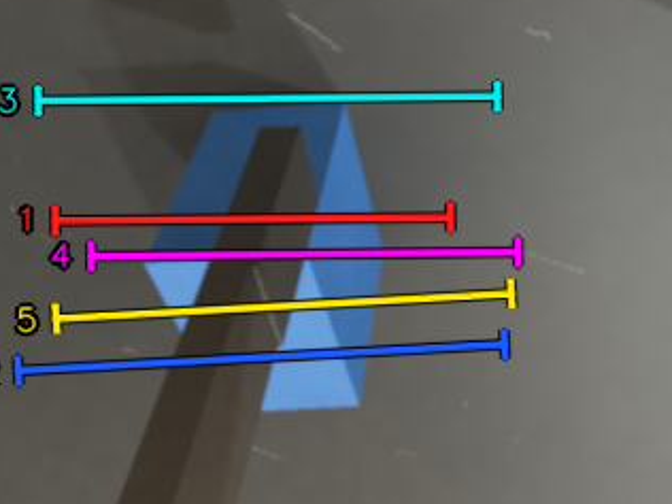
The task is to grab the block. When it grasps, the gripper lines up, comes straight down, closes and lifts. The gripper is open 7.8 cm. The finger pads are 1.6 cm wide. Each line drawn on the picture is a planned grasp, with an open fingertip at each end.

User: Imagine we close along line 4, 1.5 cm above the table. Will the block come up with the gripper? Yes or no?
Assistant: Yes
